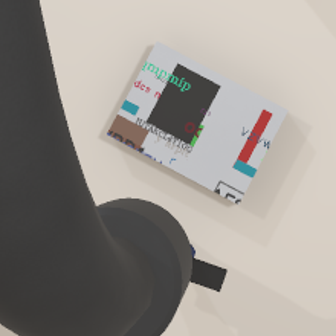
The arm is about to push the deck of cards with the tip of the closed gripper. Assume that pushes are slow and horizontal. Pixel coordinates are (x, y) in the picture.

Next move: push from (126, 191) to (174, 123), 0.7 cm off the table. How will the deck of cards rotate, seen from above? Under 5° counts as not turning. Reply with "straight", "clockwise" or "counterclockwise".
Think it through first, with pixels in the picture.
In the picture, it goes mostly up.
The center of mass is at (198, 122).
The push's line passes left of the center of mass.
Pushing up, left of the center of mass, turns it clockwise.
Answer: clockwise
